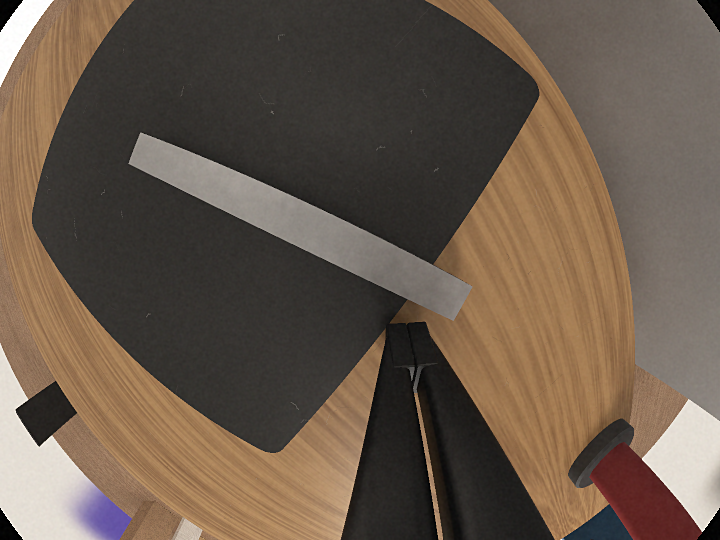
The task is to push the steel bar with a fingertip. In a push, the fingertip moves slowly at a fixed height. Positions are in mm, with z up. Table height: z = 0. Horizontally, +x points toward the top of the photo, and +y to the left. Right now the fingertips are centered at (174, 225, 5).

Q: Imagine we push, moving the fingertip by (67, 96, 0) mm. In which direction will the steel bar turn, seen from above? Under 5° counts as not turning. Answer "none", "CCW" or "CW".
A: none

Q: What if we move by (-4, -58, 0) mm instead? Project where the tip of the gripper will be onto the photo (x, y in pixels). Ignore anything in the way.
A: (509, 336)

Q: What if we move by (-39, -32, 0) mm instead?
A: (455, 397)

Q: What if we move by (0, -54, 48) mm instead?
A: (560, 376)
